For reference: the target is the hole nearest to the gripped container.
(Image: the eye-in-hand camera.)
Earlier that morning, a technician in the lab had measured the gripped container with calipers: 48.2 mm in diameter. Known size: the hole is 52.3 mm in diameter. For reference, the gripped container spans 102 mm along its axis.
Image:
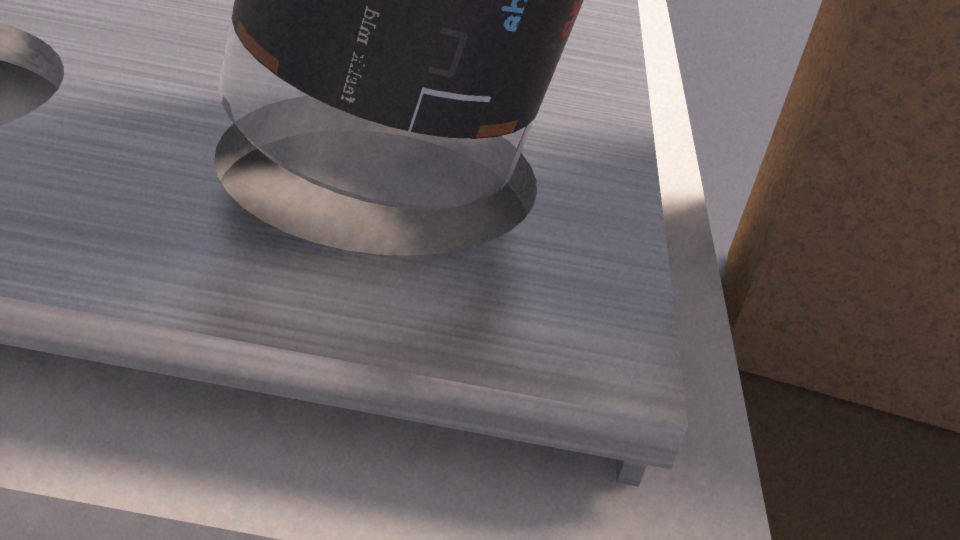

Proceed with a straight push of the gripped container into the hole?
No. Tilt the gripped container's back end 10° left, pivoting on its leading end. Move the gripped container 2.3 mm right. Then push it straight in.
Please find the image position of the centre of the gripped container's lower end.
(369, 128)
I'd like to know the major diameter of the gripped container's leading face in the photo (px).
279
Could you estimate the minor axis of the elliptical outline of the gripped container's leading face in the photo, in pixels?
126
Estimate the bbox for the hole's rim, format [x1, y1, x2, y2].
[215, 93, 536, 255]
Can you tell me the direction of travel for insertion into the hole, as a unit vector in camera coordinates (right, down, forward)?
[-0.15, 0.81, 0.57]
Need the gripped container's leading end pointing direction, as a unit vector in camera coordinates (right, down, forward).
[-0.32, 0.78, 0.54]
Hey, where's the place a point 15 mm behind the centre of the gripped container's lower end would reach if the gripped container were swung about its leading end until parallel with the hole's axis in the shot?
(378, 40)
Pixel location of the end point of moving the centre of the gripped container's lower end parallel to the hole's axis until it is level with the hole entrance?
(366, 158)
